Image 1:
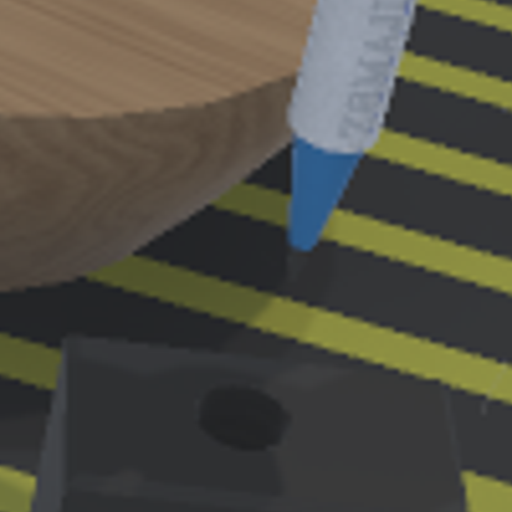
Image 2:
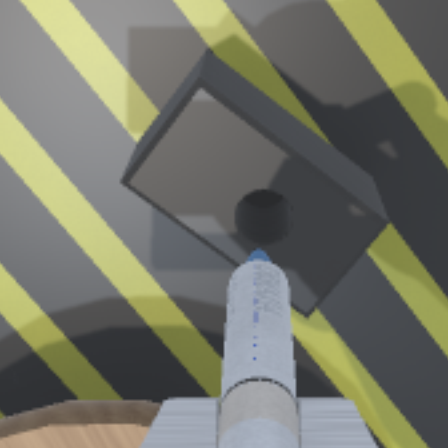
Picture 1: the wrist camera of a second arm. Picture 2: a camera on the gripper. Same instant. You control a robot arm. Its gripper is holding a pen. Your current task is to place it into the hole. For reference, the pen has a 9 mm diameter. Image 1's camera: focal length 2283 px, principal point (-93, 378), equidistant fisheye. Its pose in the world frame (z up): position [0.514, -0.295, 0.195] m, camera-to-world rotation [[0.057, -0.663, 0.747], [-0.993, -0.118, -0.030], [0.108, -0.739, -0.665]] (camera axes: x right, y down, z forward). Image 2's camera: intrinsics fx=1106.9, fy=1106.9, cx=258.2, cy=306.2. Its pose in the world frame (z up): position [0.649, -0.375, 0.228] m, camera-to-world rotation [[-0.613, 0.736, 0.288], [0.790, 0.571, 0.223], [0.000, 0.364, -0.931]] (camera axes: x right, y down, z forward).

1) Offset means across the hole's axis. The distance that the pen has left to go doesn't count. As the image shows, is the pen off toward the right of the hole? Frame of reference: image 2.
No

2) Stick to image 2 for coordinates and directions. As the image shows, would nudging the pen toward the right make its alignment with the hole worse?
No

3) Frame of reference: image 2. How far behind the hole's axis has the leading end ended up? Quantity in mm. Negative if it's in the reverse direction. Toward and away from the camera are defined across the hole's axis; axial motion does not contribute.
-1
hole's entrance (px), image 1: (243, 415)
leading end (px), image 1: (291, 278)
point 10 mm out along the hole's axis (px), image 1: (262, 345)
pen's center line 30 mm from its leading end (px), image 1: (357, 34)
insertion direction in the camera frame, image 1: [-0.11, 0.74, 0.66]
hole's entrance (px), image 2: (264, 217)
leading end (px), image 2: (258, 248)
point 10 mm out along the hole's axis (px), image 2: (264, 234)
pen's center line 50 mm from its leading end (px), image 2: (258, 374)
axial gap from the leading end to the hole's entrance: 19 mm
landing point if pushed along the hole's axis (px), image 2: (258, 214)
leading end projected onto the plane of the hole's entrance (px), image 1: (252, 415)
